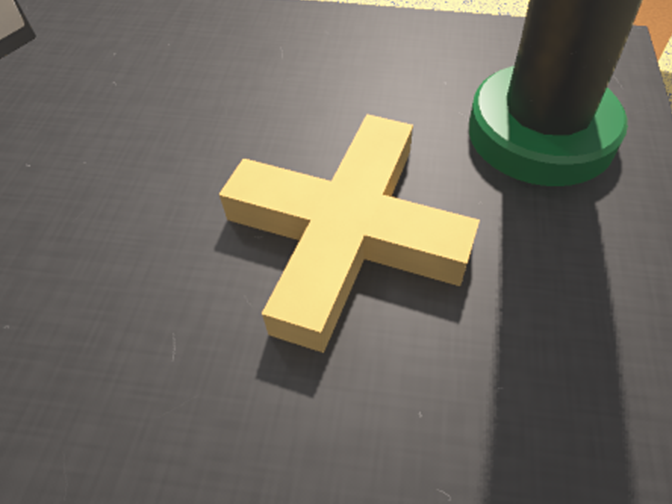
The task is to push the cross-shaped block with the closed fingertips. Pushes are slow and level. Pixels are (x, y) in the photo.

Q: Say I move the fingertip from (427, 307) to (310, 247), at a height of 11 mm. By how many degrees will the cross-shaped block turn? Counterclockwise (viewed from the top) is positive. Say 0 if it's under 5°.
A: -24
